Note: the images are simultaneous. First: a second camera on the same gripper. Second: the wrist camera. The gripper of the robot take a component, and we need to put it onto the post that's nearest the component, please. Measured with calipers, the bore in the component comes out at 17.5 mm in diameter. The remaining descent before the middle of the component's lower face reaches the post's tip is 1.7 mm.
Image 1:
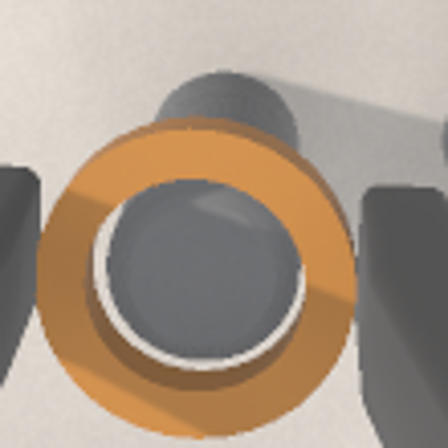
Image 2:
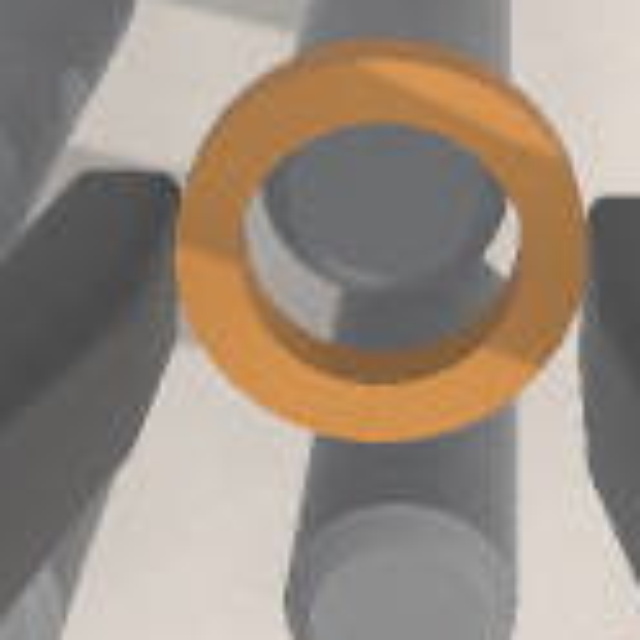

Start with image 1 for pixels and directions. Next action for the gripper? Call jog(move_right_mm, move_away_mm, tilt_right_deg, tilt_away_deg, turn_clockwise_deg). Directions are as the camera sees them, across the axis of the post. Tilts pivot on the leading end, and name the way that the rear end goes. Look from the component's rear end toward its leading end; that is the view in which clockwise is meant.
jog(0.3, 1.3, 2, -1, 0)
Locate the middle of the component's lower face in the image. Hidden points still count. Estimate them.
(200, 267)
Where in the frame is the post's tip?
(201, 276)
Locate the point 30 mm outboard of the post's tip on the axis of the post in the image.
(174, 436)
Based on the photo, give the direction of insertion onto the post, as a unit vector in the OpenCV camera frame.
[0.02, -0.13, 0.99]
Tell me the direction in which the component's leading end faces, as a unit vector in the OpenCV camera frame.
[0.06, -0.15, 0.99]
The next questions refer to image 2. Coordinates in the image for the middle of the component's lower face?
(382, 227)
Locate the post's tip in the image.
(383, 196)
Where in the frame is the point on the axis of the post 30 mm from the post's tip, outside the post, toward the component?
(344, 454)
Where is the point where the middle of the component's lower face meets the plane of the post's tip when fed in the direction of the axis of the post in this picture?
(384, 215)
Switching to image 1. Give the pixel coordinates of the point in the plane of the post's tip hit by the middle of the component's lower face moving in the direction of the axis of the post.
(201, 260)
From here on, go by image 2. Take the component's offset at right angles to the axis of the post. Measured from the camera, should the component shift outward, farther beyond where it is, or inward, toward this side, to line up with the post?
Inward
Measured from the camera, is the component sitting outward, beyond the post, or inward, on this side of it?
Outward
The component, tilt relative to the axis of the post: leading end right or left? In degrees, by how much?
left, 2.5°
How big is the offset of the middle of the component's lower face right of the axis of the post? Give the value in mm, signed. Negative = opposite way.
0.2
